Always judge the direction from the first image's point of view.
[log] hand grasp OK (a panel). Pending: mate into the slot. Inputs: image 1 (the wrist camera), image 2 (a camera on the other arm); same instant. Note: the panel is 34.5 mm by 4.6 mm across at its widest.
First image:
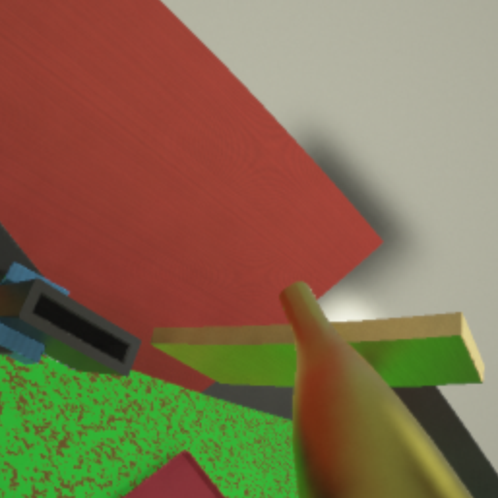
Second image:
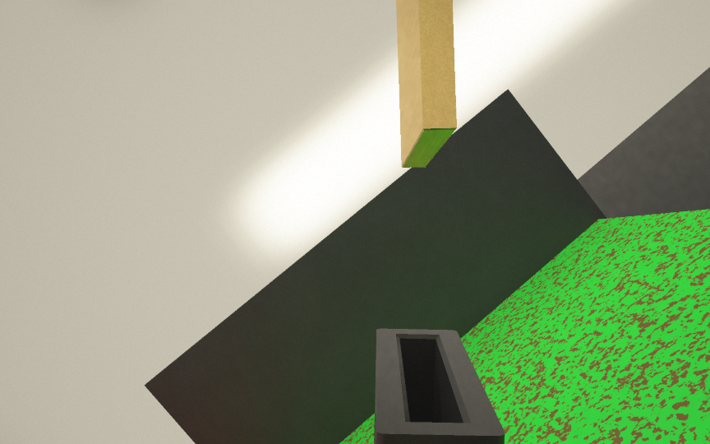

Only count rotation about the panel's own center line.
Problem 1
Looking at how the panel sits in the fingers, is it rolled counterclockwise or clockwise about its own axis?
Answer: counterclockwise
